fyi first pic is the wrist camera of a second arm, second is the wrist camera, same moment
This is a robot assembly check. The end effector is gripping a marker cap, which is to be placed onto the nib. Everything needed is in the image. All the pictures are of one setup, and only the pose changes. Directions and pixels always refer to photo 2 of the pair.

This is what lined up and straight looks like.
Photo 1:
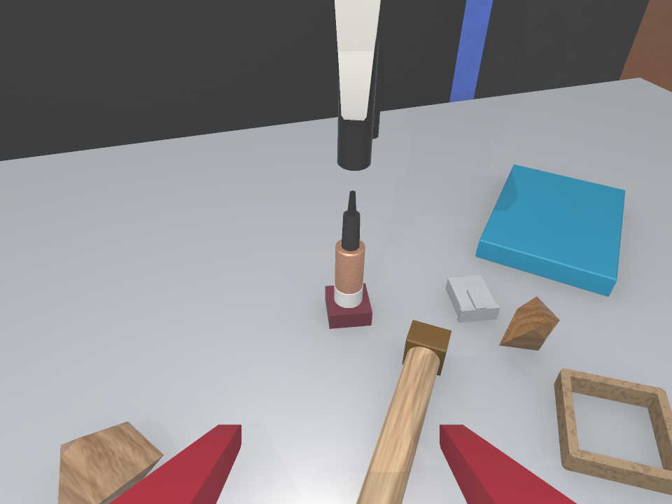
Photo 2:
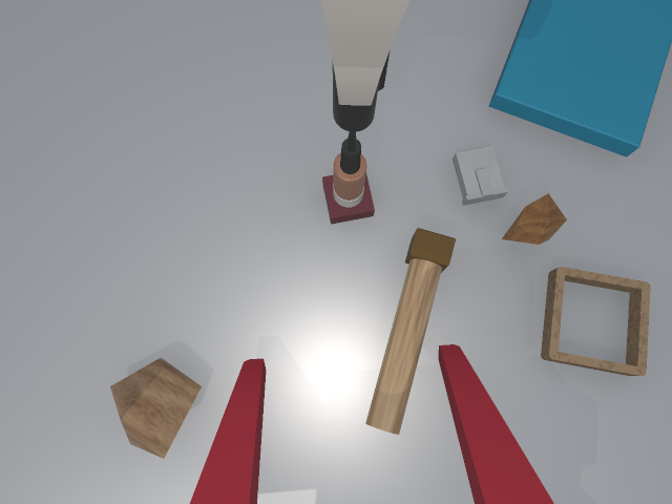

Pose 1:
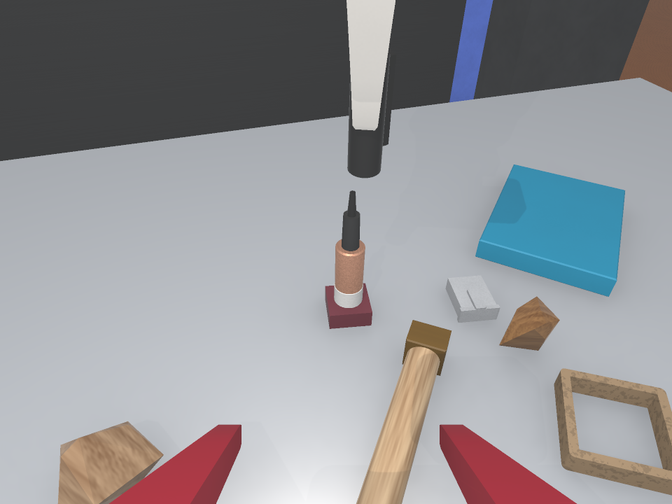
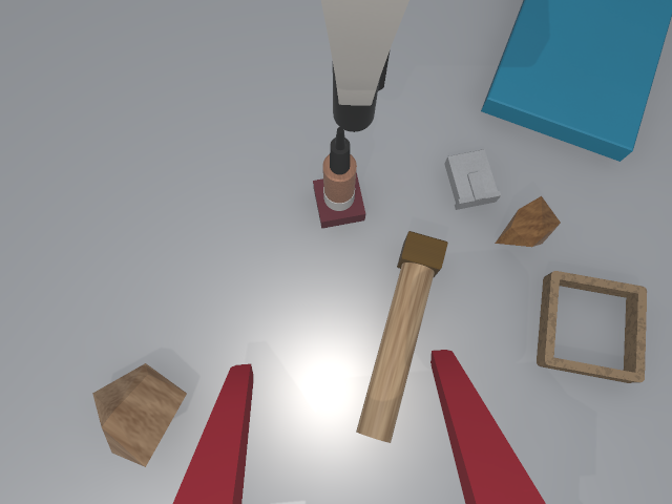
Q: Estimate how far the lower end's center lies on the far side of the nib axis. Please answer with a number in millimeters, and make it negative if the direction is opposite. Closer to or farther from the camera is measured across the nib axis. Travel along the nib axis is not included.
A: -0.1
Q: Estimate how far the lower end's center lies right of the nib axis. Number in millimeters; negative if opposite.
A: 3.6
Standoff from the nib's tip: 9.6 mm
